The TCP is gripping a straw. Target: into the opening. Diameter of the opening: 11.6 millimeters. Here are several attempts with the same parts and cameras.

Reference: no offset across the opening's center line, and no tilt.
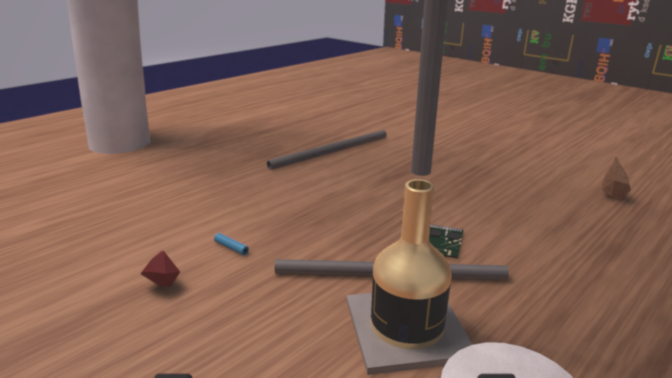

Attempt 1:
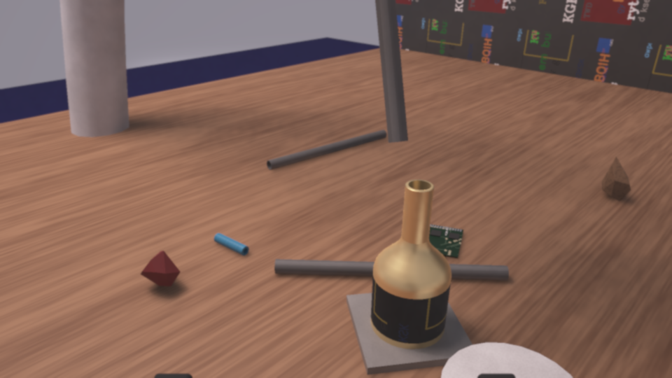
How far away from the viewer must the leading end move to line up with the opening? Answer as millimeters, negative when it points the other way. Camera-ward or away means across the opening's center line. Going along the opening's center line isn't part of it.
-6.1
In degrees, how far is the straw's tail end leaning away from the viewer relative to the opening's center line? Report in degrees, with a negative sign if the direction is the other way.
19

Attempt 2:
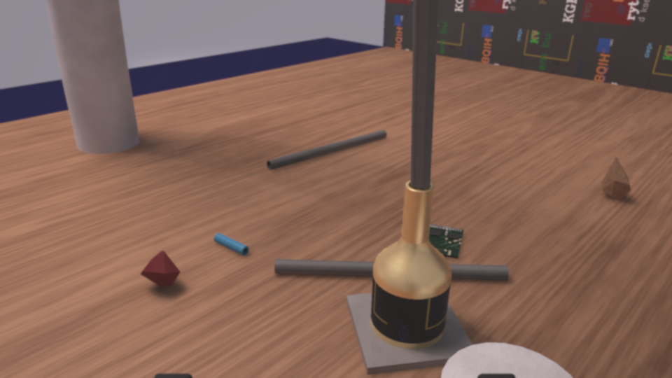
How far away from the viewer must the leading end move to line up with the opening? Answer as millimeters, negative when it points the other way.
0.4
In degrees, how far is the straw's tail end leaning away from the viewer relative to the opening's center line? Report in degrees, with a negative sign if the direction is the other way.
-10

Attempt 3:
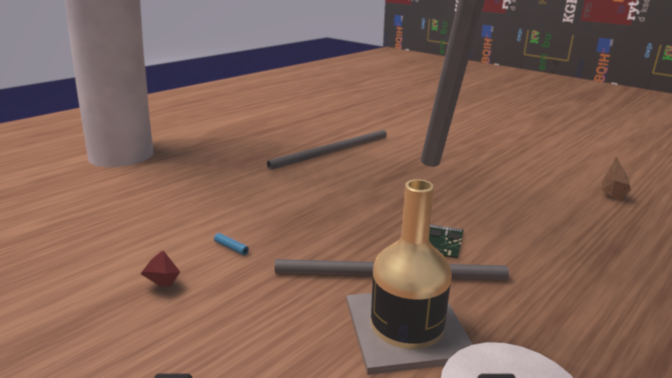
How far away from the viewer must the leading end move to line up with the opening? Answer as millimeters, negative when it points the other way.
-3.1
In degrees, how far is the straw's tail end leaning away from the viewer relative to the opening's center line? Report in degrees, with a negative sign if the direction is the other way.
-14

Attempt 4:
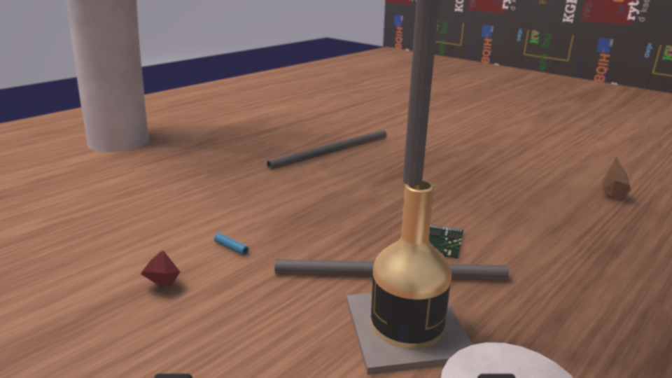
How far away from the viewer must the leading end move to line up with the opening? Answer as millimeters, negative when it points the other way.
-3.5
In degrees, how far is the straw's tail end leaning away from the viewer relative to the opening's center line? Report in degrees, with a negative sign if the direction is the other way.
0

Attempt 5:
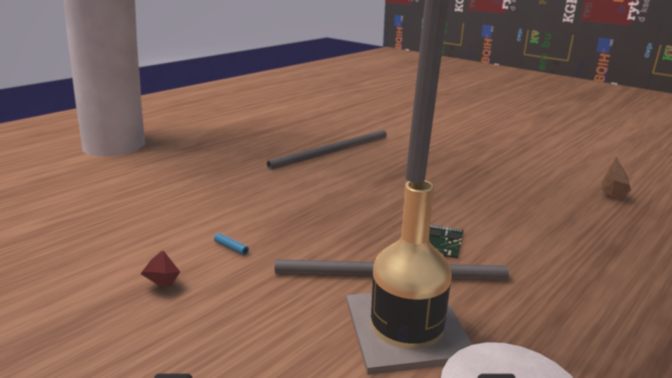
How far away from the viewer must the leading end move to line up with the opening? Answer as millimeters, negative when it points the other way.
1.4
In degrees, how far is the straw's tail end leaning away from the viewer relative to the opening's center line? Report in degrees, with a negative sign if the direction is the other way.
-1

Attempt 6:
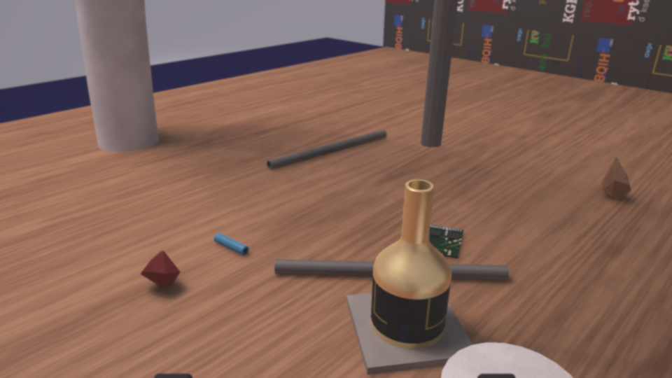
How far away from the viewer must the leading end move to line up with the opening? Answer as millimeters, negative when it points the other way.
-0.8
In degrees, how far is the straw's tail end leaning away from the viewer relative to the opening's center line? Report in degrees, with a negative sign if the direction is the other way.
1

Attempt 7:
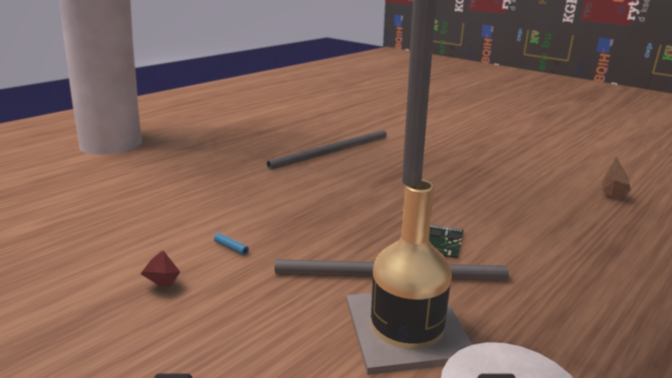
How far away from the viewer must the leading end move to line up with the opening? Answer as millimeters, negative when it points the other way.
-1.8
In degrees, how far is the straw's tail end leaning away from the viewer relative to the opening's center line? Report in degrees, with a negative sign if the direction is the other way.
-2
